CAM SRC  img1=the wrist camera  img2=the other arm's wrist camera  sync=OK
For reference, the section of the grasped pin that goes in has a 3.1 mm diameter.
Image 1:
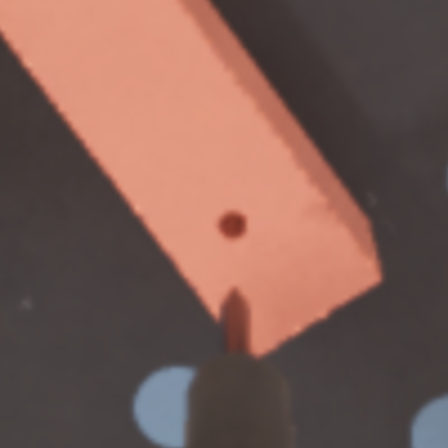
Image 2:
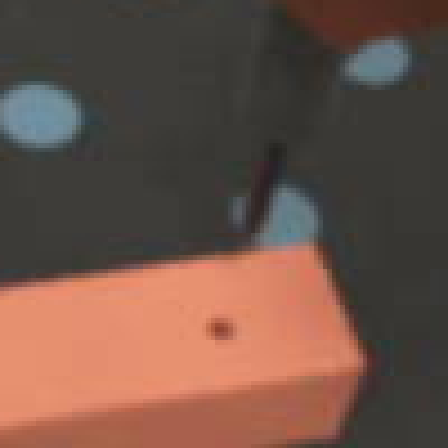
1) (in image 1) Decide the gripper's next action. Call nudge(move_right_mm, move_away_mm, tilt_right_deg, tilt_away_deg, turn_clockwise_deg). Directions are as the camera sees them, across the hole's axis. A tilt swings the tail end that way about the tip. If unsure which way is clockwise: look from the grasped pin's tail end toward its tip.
nudge(0.0, 0.0, 0, 0, 0)

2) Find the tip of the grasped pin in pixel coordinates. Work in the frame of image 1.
[234, 287]

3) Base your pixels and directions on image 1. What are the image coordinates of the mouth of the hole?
[232, 226]

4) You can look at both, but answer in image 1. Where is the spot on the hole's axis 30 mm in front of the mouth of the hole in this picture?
[236, 358]

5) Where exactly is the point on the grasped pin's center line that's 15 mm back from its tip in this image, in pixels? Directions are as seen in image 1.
[236, 359]

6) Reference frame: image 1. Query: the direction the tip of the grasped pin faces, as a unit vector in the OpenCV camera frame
[0.01, -0.19, 0.98]

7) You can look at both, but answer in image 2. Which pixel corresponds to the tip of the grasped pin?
[245, 247]

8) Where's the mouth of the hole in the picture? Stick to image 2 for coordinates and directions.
[221, 328]

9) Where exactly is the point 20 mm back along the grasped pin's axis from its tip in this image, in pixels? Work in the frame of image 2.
[279, 125]

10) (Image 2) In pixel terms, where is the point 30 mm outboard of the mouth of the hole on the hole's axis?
[270, 160]

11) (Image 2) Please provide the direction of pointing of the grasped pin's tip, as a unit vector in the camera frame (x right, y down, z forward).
[-0.07, 0.57, 0.82]

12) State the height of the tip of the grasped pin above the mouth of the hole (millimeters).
15.4 mm

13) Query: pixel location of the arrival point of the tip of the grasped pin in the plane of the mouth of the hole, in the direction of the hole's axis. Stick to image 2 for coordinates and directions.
[221, 328]

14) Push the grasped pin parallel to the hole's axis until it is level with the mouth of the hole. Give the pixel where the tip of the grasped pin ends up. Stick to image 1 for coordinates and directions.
[232, 226]

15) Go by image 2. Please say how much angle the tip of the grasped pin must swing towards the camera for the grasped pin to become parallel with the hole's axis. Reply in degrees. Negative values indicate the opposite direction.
0
